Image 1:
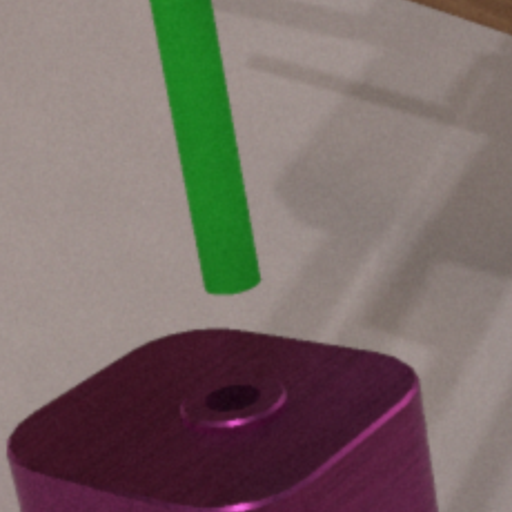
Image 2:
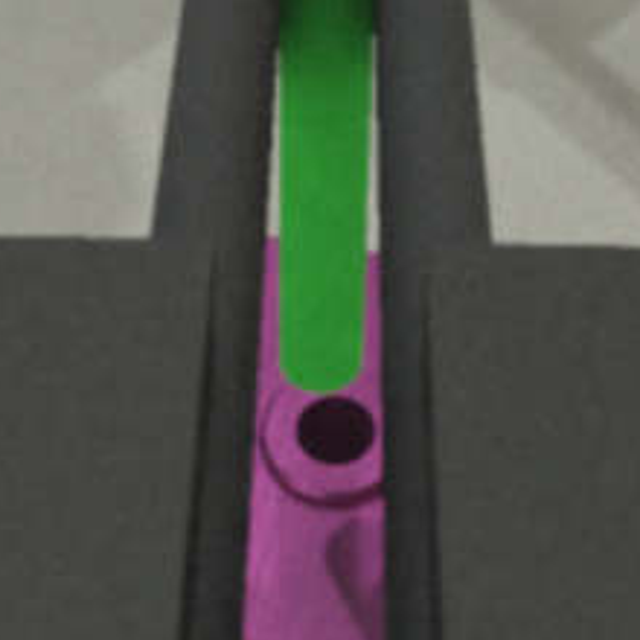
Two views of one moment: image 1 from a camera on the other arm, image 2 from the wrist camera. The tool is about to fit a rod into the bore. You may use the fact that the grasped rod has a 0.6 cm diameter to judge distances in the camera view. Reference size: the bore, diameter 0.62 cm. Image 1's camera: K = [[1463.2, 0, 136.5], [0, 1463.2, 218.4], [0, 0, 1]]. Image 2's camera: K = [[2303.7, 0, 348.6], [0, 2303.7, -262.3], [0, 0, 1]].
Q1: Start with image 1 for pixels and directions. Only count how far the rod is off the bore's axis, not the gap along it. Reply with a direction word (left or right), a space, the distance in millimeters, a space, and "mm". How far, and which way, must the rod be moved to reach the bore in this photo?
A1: left 2 mm
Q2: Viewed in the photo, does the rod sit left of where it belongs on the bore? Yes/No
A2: No
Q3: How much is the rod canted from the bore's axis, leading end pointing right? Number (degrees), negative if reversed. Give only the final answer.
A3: 0
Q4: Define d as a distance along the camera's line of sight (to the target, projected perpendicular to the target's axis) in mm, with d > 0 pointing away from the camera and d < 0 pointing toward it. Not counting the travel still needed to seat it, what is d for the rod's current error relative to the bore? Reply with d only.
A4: 1
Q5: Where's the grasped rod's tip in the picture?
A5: [232, 283]
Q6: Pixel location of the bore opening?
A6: [232, 397]
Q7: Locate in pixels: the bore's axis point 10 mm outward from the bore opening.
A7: [216, 312]
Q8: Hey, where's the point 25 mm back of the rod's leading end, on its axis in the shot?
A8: [190, 52]
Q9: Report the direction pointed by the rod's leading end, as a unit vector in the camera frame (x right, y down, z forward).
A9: [0.19, 0.93, 0.31]
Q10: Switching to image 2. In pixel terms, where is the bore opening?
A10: [335, 430]
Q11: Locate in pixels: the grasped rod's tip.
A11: [320, 358]
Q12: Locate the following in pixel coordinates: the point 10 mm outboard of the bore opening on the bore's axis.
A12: [337, 349]
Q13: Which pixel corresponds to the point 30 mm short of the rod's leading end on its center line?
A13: [326, 71]
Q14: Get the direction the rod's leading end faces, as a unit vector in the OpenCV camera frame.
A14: [-0.02, 0.78, 0.63]
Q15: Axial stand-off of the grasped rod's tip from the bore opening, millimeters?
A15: 12 mm
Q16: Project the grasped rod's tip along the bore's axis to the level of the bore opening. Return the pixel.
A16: [319, 456]
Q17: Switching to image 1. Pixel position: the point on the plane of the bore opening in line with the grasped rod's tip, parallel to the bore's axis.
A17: [252, 388]
